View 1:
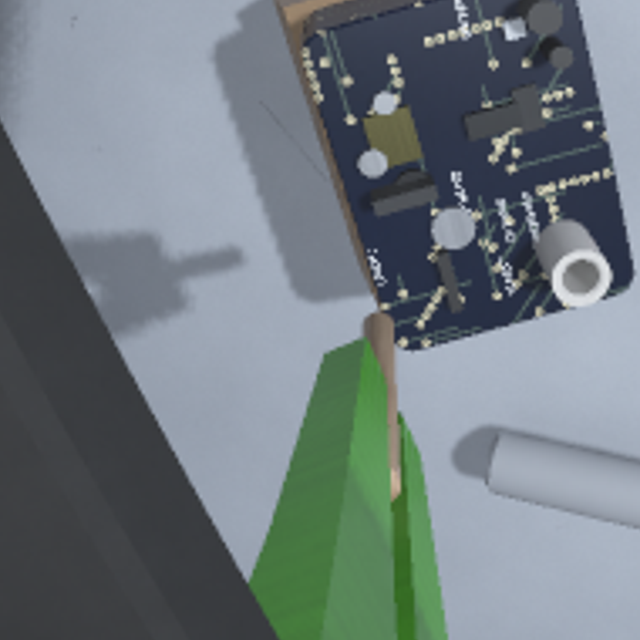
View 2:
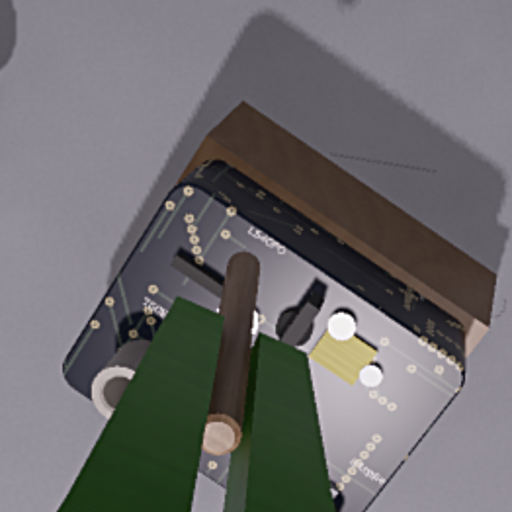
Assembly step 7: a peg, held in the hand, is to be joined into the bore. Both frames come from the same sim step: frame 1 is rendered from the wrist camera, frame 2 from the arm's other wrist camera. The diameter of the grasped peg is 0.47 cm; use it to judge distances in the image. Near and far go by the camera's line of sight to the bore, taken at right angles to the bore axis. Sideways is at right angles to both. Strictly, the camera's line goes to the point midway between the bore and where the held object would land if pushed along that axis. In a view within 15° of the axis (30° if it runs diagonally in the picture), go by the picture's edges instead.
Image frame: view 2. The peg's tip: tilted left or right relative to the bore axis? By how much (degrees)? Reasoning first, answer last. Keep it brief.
Tip at [244, 265]
50 mm back along its center line: [219, 423]
If it were straight, that would be at [154, 395]
The difference has a component of 62.6 px right
At about 9.43 px/mm, that's 62.6 / 9.43 = 6.6 mm
Its tail end leans asin(6.6 / 50) = 8° that way, so its tip points left
So: left, 8°

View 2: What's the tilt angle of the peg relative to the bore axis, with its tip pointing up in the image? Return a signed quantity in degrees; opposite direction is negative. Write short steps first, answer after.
Tip at [244, 265]
50 mm back along its center line: [219, 423]
If it were straight, that would be at [154, 395]
The difference has a component of 27.7 px down in the image
At about 8.91 px/mm, that's 27.7 / 8.91 = 3.1 mm
Its tail end leans asin(3.1 / 50) = 4° that way, so its tip points up in the image
So: 4

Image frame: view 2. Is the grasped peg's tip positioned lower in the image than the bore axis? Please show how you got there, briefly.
Tip at [244, 265], bore at [120, 394]
Gap along the axis ≈ 6.9 mm
Pushed straight in, it lands at [252, 253]
Its miss has a component of 147.5 px up in the image
Scale that way ≈ 6.18 px/mm
Offset = 147.5 / 6.18 = 23.9 mm
So: no

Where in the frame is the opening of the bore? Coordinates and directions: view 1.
[581, 278]

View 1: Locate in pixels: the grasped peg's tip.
[378, 326]

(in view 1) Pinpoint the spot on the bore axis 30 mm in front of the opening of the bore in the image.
[631, 370]

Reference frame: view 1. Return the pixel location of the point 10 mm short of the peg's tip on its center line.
[378, 348]

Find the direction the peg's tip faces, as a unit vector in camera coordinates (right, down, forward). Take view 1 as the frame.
[0.02, -0.38, 0.92]

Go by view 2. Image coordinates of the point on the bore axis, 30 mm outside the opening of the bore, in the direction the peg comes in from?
[56, 477]

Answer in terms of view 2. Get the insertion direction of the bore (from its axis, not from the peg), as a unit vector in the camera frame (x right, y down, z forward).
[0.13, -0.32, 0.94]

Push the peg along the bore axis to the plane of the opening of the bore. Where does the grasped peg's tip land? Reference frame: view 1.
[375, 306]
